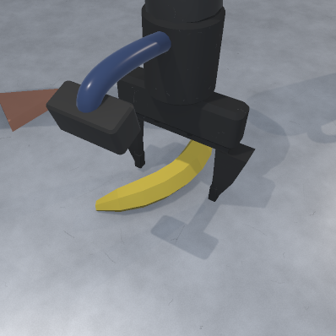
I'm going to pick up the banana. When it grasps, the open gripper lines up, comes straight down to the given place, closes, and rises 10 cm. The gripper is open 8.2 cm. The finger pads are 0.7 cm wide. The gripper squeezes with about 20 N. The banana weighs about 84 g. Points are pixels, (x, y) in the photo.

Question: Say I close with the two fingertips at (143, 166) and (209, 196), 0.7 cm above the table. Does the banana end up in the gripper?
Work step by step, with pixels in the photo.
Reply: Way in: clear.
The fingers overlap it by 2.1 cm from their tips.
Width at the pads: 3.4 cm
Once gripped, the pads press on it about 15° from head-on.
Weight: about 84 g
Center of mass: (171, 171), 1.1 cm horizontally from the middle of where it's gripped
The pads can hold that.
Answer: Yes.
